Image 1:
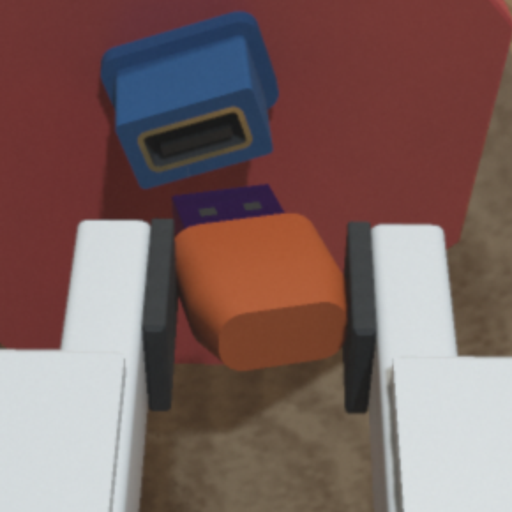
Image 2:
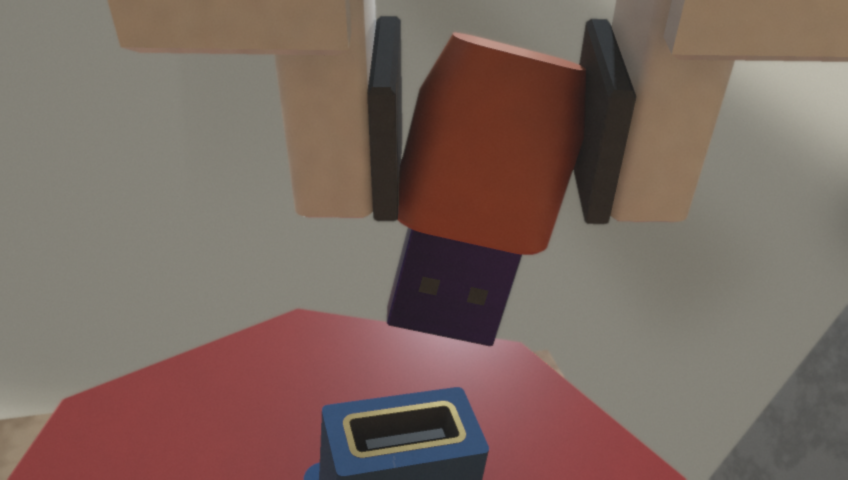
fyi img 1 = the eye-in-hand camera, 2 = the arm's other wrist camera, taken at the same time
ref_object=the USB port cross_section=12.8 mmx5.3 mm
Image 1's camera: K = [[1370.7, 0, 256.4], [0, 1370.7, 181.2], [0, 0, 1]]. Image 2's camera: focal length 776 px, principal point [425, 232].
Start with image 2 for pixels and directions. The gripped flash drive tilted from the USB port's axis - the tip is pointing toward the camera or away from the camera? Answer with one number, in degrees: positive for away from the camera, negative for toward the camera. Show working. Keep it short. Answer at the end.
If it were straight, the gripped flash drive would be seen about 50° from end-on
It's seen about 63° from end-on
Its rear end leans 63 - 50 = 13° away from the camera, so its tip points toward the camera
Answer: -13

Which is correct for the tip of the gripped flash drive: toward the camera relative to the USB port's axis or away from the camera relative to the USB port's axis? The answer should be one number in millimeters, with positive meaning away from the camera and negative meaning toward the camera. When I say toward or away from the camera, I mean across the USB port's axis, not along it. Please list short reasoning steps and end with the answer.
Image 2: tip at [438, 327], USB port at [404, 428]
Image 1: tip at [221, 205], USB port at [195, 139]
Let g be the gap along the axis, d the offset away from image 2's camera, and s the offset to the right in image 2
s ≈ 2.3 mm
In image 2 it looks 11.2 mm out along the axis: 0.67 g + 0.74 d - 0.01 s = 11.2
In image 1 it looks 8.1 mm out along the axis: 0.58 g - 0.81 d + 0.11 s = 8.1
Solving: g = 15.3 mm, d = 1.3 mm
Answer: 1.3

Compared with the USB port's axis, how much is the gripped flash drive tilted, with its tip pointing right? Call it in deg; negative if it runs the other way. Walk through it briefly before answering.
Tip at [438, 327]
30 mm back along its center line: [516, 62]
If it were straight, that would be at [476, 73]
The difference has a component of 40.3 px right
At about 10.7 px/mm, that's 40.3 / 10.7 = 3.8 mm
Its rear end leans asin(3.8 / 30) = 7° that way, so its tip points left
Answer: -7

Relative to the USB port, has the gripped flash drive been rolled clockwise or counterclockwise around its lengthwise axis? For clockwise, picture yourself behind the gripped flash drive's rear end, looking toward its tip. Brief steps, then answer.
Across its tip, its midline runs from [386, 316] to [490, 338]
Matched to the USB port, that would run from [388, 324] to [487, 330]
So it's rolled about 16° clockwise
Answer: Clockwise
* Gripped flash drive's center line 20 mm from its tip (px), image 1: [258, 284]
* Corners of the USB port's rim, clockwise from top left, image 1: [141, 137], [236, 110], [247, 142], [155, 168]
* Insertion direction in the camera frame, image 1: [-0.08, -0.61, 0.79]
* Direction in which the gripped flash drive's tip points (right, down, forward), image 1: [-0.22, -0.41, 0.89]
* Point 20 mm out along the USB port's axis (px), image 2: [421, 298]
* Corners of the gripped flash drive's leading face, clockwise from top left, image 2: [386, 307], [488, 328], [493, 348], [385, 326]
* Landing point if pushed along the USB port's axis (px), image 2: [424, 422]
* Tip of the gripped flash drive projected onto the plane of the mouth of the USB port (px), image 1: [213, 132]
